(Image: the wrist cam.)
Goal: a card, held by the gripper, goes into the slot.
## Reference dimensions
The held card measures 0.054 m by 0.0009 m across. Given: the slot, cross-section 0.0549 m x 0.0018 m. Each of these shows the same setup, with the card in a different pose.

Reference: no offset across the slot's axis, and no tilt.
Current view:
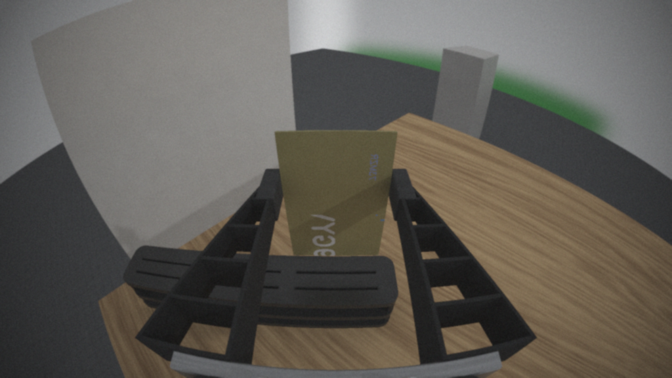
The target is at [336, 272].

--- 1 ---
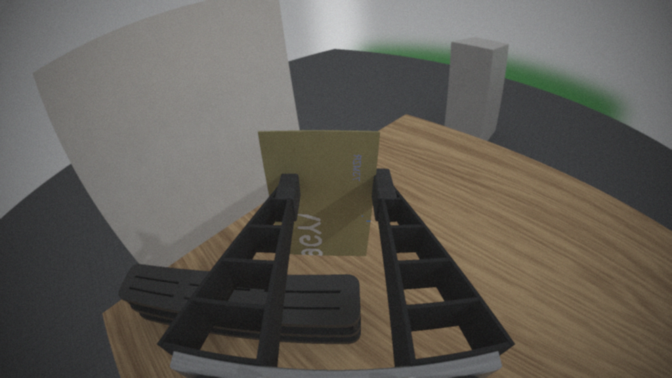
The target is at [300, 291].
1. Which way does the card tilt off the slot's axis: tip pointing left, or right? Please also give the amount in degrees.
Left, 5°

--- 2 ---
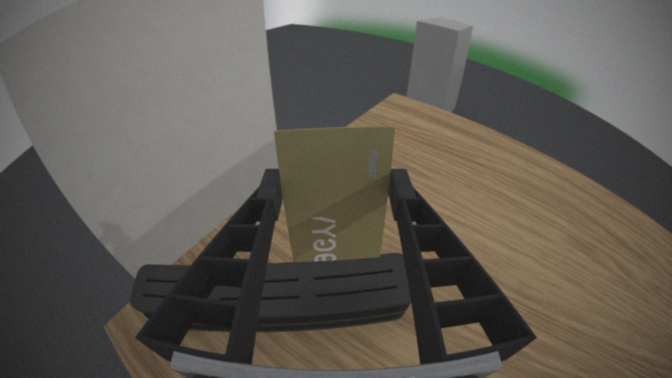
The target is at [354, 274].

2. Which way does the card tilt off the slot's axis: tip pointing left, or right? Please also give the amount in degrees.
Right, 2°

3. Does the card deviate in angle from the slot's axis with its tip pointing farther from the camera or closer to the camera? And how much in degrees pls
Closer, 10°

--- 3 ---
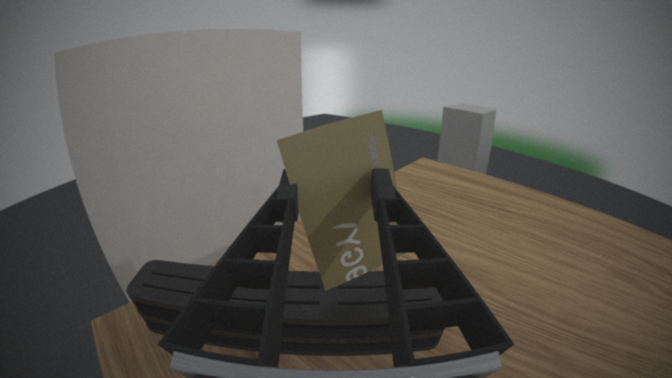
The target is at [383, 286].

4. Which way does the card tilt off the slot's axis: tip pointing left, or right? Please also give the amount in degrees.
Right, 14°

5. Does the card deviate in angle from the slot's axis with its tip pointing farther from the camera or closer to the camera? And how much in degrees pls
Closer, 2°

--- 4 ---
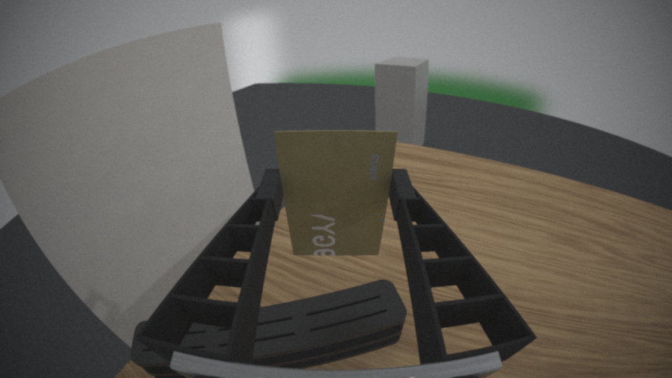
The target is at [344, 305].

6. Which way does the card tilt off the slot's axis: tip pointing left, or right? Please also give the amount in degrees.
Left, 3°

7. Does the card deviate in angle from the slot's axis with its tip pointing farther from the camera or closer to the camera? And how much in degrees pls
Farther, 5°

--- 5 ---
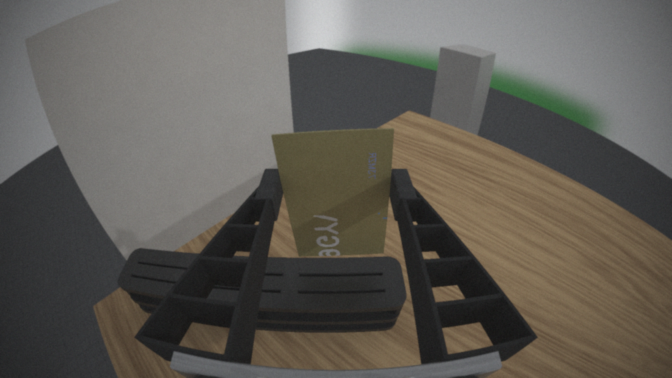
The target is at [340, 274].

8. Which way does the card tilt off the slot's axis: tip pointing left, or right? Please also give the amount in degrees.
Right, 3°

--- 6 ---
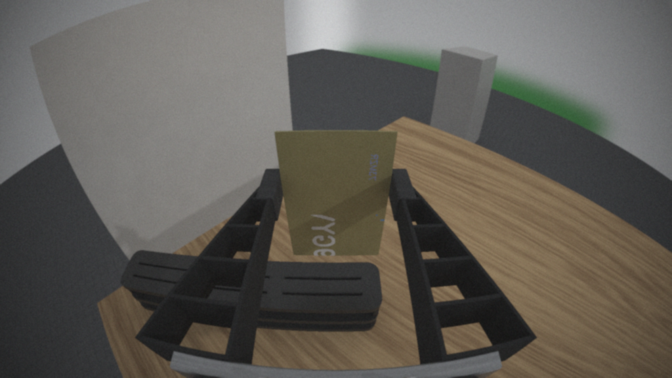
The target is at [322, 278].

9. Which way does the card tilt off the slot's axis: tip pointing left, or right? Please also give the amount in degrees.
0°

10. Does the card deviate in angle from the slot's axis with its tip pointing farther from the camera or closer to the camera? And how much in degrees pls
0°
